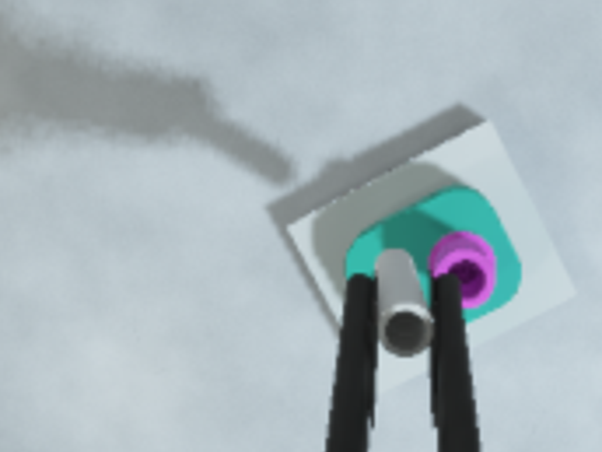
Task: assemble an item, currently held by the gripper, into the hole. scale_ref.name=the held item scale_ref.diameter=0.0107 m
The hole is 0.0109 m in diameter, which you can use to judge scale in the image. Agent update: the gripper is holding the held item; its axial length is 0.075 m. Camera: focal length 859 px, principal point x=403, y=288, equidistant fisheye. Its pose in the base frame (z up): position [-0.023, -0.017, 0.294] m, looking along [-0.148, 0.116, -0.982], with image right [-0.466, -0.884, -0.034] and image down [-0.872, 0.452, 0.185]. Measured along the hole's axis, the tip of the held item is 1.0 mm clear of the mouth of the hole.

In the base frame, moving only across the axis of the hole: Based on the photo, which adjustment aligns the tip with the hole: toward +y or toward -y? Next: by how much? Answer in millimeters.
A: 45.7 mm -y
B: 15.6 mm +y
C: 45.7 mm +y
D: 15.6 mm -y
D
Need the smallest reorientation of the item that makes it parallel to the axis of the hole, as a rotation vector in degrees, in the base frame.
[-4, 2, 0]
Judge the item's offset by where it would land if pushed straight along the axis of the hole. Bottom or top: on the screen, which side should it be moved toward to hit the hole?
bottom
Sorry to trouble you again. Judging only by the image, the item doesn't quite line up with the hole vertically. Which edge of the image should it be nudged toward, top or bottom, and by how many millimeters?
Bottom, 3.5 mm
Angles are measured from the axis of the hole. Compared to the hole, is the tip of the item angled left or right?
Left.
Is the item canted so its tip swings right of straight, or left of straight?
Left
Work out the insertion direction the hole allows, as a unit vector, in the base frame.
[0.00, 0.00, -1.00]
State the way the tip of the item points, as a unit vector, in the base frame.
[0.03, 0.07, -1.00]
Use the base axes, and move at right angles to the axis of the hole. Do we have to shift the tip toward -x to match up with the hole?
Yes
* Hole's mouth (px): x=465, y=279
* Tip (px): x=394, y=267
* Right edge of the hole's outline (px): x=484, y=279
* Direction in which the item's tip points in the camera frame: [-0.04, -0.18, 0.98]
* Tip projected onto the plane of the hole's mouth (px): x=394, y=266
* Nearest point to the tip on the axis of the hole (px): x=465, y=280
